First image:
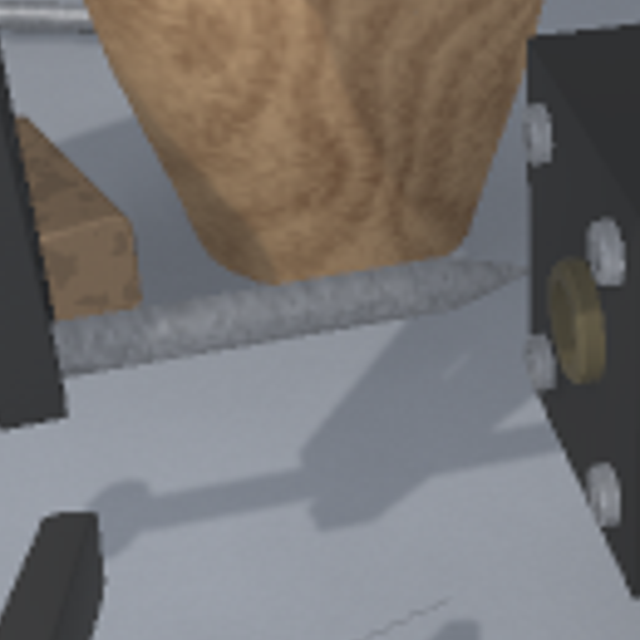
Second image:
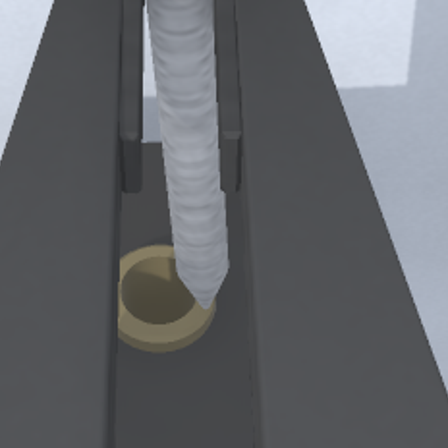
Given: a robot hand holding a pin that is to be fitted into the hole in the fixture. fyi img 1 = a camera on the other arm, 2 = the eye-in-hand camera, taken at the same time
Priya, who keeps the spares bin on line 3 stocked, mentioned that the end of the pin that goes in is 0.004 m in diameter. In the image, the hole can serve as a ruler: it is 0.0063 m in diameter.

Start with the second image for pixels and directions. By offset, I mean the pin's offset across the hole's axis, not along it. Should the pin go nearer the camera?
No
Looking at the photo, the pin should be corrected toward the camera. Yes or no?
No
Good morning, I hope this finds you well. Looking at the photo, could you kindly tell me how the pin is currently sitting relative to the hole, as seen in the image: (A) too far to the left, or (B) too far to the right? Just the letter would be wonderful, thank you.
B
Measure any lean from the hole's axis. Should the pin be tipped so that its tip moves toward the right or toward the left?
Its tip should move toward the left.
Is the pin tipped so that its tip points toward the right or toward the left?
Its tip points toward the right.
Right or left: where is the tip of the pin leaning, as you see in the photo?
right
